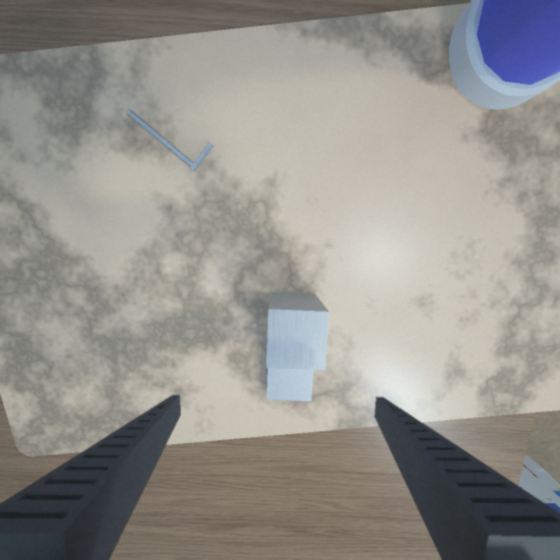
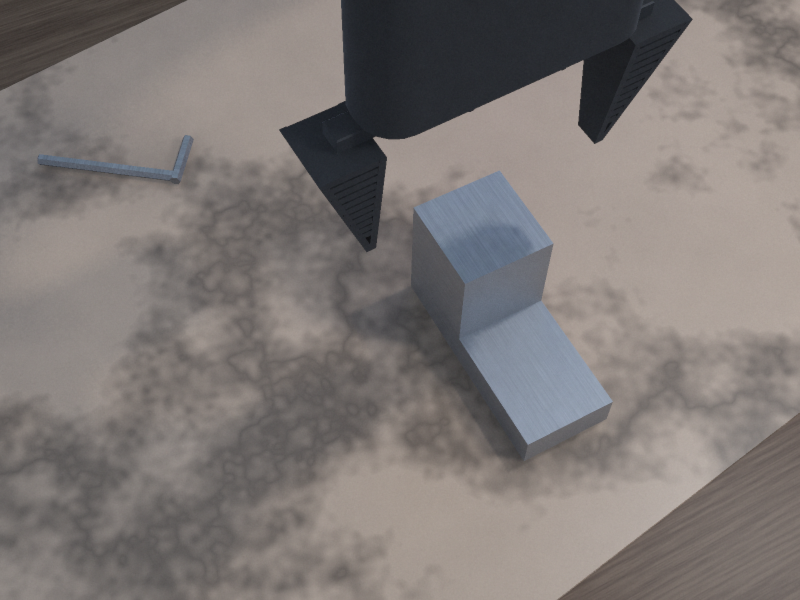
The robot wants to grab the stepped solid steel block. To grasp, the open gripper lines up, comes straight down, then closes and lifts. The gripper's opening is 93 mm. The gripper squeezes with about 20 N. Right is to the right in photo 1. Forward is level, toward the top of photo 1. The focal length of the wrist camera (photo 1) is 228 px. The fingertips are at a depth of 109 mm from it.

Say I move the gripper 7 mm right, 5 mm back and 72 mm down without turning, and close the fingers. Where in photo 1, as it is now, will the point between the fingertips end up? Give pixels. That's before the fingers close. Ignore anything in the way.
(287, 348)

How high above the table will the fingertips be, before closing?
36 mm

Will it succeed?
Yes.

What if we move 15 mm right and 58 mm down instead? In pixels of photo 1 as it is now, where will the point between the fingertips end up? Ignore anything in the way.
(298, 351)

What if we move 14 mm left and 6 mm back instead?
(249, 416)

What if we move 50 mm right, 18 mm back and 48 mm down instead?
(349, 381)

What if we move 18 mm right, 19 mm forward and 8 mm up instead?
(319, 378)

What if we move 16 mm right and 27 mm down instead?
(305, 374)

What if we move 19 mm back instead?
(277, 441)

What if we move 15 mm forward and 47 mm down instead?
(278, 337)

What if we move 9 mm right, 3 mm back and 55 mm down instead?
(290, 357)
